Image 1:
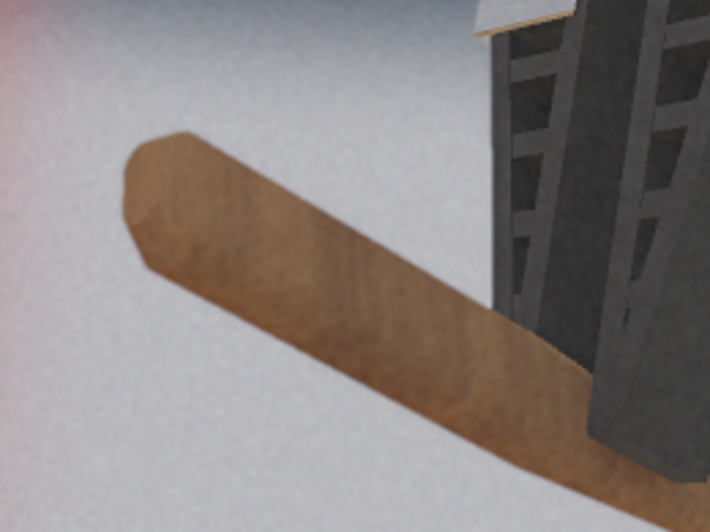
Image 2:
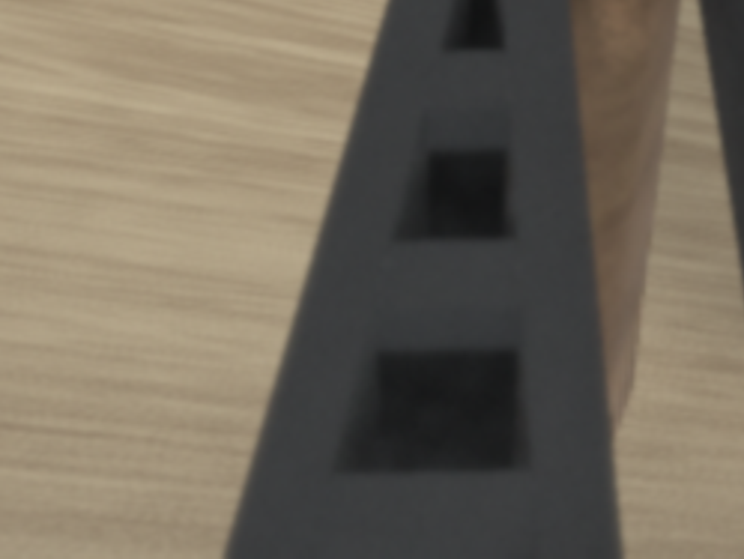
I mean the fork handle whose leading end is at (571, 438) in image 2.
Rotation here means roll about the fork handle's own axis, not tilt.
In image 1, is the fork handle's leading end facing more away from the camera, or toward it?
Toward

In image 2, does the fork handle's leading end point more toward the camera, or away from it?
Away

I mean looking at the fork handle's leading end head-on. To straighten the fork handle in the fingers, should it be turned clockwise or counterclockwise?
Clockwise
